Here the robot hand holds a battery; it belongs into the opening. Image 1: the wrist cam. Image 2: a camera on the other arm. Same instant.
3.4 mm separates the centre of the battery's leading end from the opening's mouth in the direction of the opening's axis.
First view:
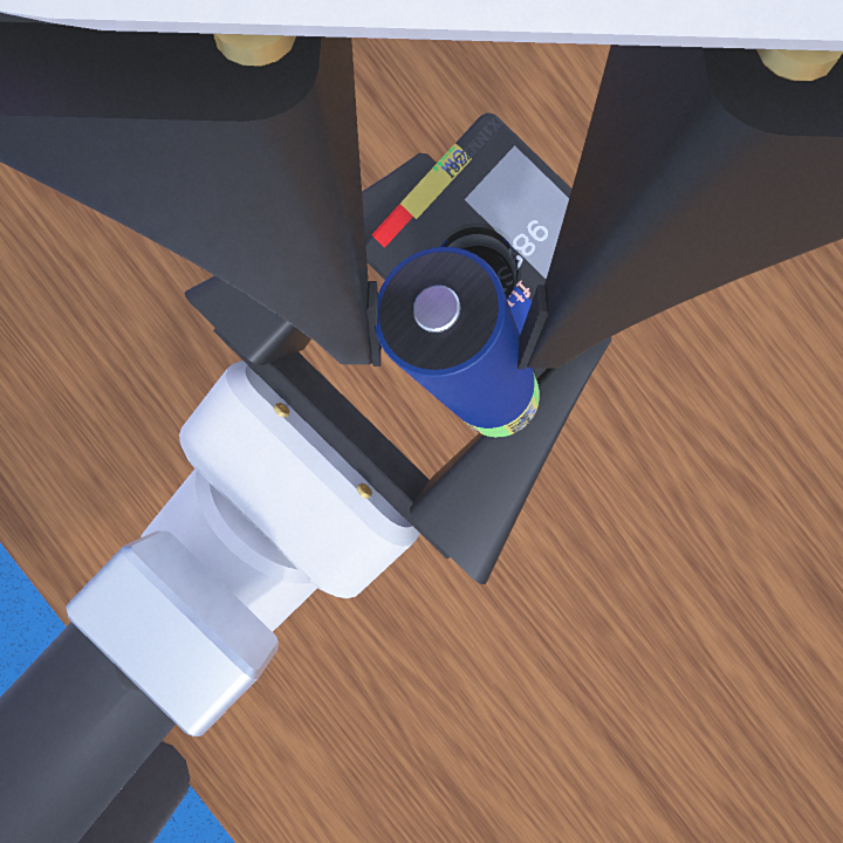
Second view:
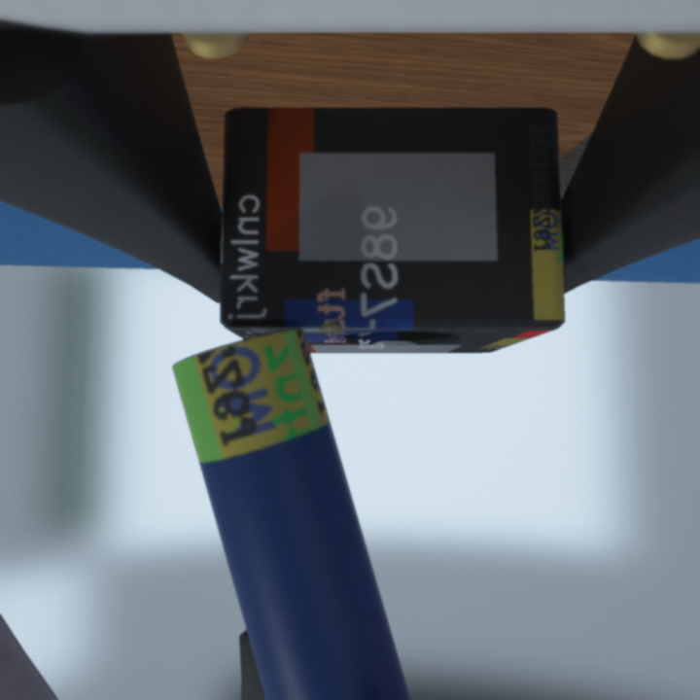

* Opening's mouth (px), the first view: (475, 270)
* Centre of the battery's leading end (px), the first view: (497, 396)
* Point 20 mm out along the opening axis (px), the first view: (474, 258)
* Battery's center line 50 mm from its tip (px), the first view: (461, 344)
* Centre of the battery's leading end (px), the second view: (238, 346)
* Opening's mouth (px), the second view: (398, 339)
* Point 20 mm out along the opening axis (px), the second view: (399, 444)
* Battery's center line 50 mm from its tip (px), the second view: (327, 656)
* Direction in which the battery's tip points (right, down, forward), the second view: [-0.28, -0.96, 0.02]
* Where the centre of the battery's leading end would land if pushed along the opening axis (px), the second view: (239, 325)
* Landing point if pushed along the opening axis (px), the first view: (497, 395)
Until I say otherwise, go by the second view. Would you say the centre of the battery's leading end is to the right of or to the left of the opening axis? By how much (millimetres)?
Left, 27.6 mm
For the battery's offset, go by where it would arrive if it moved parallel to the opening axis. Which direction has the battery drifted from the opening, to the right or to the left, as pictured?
It has drifted to the left.
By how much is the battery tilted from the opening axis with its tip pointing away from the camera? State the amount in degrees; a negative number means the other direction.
-3
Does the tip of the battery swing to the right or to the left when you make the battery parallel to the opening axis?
Right
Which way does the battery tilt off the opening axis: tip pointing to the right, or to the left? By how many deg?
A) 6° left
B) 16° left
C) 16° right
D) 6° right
B
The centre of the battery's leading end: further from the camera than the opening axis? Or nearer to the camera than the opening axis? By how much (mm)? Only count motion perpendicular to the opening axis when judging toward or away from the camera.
Nearer, 17.9 mm
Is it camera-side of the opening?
Yes.
